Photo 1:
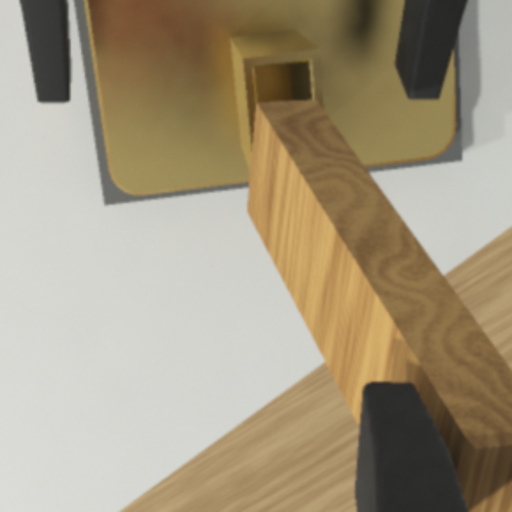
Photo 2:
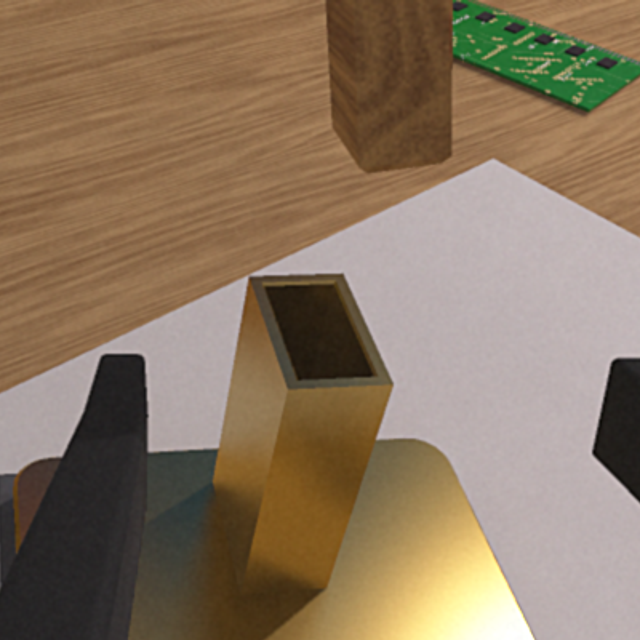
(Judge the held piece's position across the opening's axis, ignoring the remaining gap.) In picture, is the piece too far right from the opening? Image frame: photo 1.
No
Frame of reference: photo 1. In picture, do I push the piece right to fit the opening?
Yes
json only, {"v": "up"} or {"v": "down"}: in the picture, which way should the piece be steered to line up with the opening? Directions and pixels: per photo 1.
{"v": "up"}
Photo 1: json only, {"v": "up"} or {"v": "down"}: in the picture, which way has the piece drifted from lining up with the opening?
{"v": "down"}
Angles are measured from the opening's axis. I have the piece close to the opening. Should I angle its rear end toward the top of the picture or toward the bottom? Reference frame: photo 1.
Top
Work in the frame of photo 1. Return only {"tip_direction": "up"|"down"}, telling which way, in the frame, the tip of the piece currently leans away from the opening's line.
{"tip_direction": "up"}
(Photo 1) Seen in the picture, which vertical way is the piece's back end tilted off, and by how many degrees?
Down, 16°
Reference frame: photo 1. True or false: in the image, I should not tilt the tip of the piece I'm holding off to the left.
True
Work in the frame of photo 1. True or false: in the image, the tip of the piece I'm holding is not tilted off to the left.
False
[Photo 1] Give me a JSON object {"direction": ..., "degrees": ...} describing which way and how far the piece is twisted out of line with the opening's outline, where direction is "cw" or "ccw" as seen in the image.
{"direction": "cw", "degrees": 8}
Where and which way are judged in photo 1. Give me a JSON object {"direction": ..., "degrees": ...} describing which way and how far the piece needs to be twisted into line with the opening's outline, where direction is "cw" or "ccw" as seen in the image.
{"direction": "ccw", "degrees": 8}
